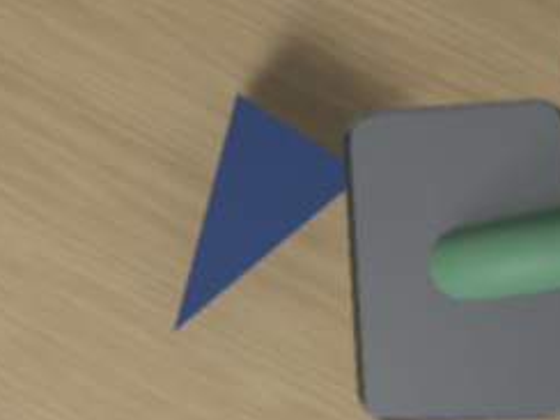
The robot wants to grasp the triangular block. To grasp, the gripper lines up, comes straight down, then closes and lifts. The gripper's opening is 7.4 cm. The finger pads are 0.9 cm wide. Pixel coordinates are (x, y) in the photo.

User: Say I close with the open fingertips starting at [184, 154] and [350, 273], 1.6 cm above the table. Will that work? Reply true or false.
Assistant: true
